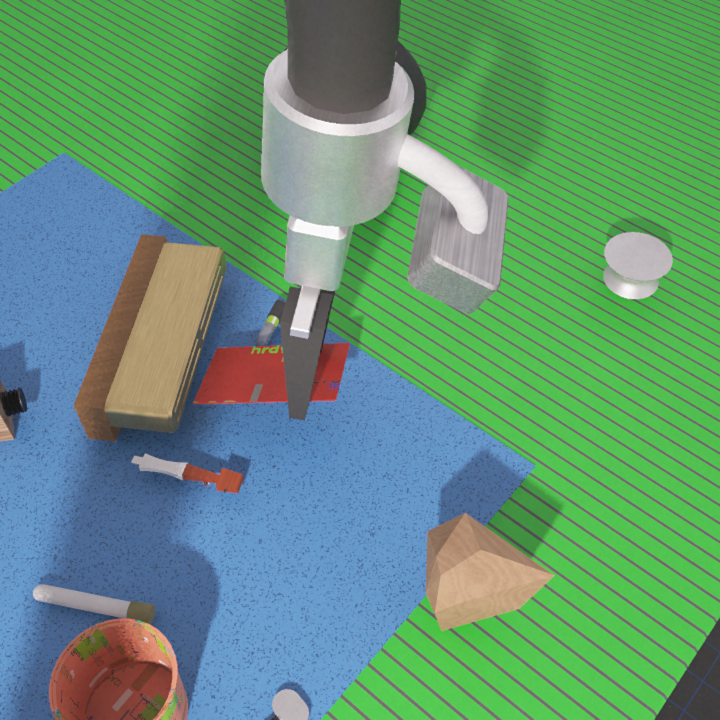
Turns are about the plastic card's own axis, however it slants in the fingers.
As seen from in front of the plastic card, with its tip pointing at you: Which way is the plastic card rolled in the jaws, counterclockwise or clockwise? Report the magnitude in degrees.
14° counterclockwise
